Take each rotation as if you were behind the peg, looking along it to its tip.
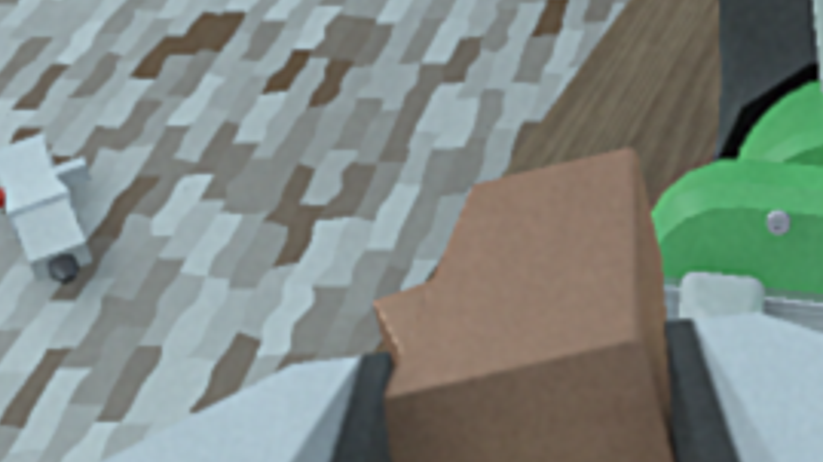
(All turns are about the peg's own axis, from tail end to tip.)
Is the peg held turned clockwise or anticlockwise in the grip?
anticlockwise
